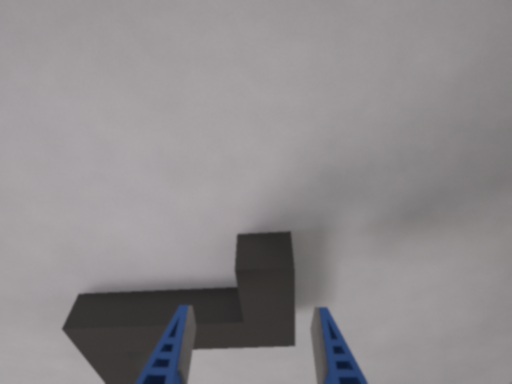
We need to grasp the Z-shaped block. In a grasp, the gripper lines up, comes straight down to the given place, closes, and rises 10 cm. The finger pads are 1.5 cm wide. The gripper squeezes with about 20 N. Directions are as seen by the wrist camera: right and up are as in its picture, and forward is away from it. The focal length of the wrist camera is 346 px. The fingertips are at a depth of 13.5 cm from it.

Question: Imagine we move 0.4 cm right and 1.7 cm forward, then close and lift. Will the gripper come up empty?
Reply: Yes

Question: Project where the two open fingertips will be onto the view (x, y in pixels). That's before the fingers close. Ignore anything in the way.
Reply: [210, 301] and [315, 303]

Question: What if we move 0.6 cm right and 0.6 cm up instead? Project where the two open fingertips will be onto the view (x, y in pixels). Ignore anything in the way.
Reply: [208, 301] and [326, 302]

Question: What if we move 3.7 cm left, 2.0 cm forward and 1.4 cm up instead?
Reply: [120, 268] and [223, 269]

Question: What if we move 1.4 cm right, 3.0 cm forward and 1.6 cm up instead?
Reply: [235, 260] and [331, 261]

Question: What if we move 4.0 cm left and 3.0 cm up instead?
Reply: [91, 239] and [208, 240]

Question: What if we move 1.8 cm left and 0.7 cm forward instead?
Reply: [152, 310] and [264, 311]

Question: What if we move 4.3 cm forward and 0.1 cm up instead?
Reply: [209, 283] and [298, 284]

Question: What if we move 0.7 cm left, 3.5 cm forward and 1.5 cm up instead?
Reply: [193, 260] and [286, 261]
